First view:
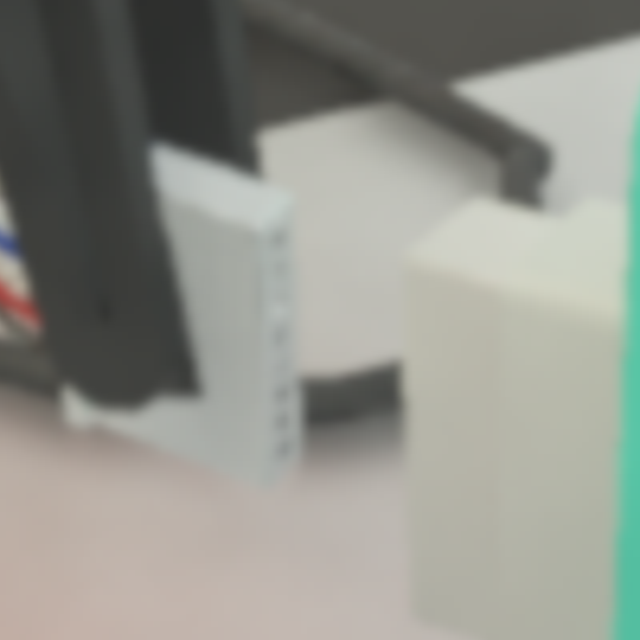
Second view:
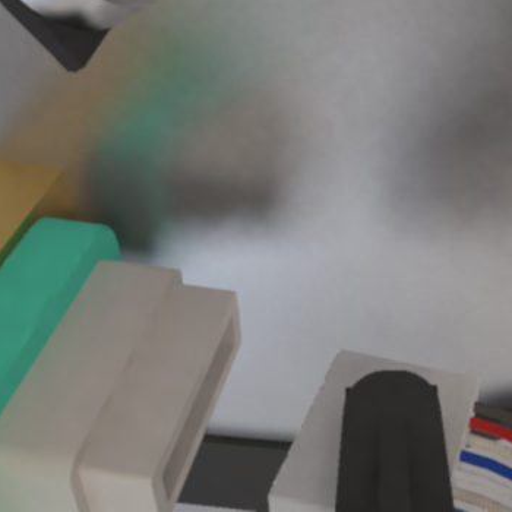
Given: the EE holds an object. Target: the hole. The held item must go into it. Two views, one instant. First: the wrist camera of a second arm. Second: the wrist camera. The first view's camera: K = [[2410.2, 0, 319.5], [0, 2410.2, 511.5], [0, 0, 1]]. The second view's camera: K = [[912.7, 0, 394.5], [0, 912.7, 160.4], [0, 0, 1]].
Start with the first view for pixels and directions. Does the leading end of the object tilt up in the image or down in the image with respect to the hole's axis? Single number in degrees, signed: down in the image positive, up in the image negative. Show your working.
Leading end at (281, 349)
10 mm back along its center line: (177, 309)
If it were straight, that would be at (179, 318)
The difference has a component of 8.3 px up in the image
At about 12.29 px/mm, that's 8.3 / 12.29 = 0.7 mm
Its rear end leans asin(0.7 / 10) = 4° that way, so its leading end points down in the image
Final answer: 4
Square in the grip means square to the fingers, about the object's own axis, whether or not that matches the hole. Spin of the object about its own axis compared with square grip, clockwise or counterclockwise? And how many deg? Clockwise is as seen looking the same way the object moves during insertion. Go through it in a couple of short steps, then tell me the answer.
Across its leading end, its midline runs from (277, 209) to (285, 476)
Square in the fingers, that would run from (292, 197) to (270, 489)
So it's rolled about 9° clockwise
Final answer: 9° clockwise
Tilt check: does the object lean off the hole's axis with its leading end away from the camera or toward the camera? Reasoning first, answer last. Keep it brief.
Leading end at (281, 349)
10 mm back along its center line: (177, 309)
If it were straight, that would be at (179, 318)
The difference has a component of 5.1 px toward the camera
At about 6.67 px/mm, that's 5.1 / 6.67 = 0.8 mm
Its rear end leans asin(0.8 / 10) = 5° that way, so its leading end points away from the camera
Final answer: away
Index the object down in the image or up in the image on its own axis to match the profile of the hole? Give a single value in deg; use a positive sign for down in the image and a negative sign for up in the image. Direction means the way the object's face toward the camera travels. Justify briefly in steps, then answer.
Across its leading end, its midline runs from (277, 209) to (285, 476)
Matched to the hole, that would run from (287, 200) to (275, 485)
So it's rolled about 6° down in the image
Final answer: -6
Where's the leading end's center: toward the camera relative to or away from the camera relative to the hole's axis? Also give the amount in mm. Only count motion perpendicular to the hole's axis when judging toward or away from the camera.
1.0 mm toward
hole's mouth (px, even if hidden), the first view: (443, 414)
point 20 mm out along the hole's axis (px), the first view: (231, 350)
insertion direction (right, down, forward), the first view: [0.84, 0.28, -0.47]
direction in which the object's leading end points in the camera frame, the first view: [0.85, 0.35, -0.40]
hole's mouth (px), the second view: (202, 402)
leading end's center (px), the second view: (307, 428)
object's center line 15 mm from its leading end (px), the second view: (417, 454)
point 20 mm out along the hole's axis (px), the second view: (346, 425)
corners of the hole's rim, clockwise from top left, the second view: (232, 314), (235, 342), (167, 504), (161, 475)
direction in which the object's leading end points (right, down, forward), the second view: [-0.96, -0.16, 0.22]
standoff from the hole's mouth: 15.0 mm
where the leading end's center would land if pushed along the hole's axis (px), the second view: (198, 411)
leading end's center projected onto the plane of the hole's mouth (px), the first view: (443, 397)
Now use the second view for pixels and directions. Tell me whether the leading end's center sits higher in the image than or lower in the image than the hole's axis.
lower
